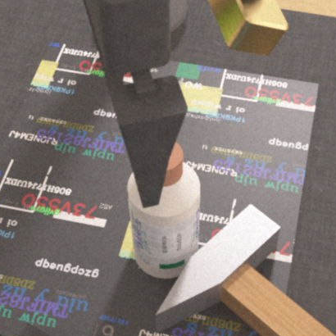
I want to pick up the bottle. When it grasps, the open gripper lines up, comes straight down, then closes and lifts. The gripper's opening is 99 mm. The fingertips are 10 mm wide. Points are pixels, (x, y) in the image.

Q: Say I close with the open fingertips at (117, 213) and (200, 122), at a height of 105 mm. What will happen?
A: It's held firmly, and lifts cleanly.
